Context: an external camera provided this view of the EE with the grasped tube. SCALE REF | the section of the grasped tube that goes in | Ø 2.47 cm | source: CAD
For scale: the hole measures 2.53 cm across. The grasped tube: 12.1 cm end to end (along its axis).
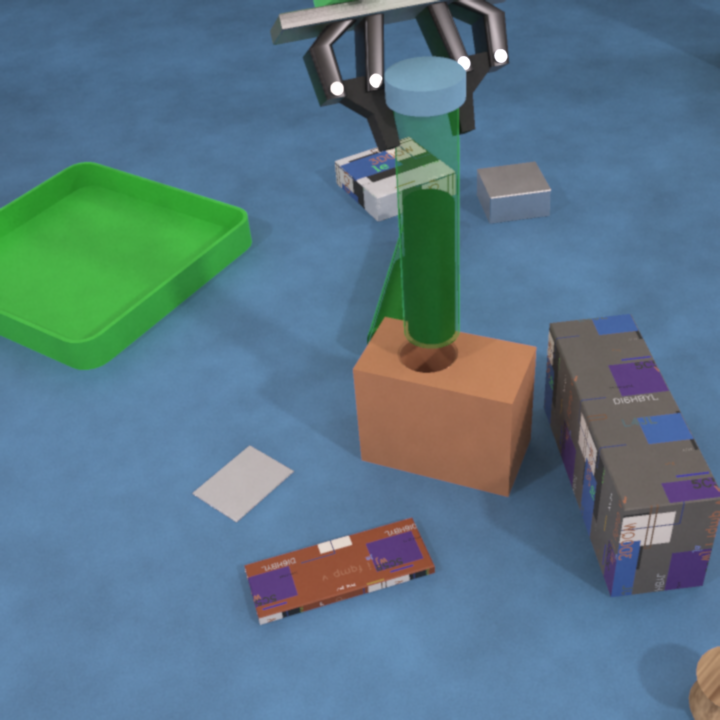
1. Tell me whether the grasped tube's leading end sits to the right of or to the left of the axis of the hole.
right

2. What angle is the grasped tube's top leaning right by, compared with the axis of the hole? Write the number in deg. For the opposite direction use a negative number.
0

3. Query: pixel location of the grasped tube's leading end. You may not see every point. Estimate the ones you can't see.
(431, 332)

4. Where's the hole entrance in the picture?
(427, 352)

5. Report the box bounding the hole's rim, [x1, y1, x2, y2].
[399, 335, 455, 371]

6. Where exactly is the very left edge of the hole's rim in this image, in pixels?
(399, 353)

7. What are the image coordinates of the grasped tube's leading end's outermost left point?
(406, 333)

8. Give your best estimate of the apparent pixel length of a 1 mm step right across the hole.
2.2

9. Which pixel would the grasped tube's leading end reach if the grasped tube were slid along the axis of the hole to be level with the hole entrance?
(432, 352)

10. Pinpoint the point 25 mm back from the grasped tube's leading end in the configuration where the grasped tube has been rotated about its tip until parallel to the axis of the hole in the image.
(430, 286)

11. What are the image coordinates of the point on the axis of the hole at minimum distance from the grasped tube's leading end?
(427, 332)
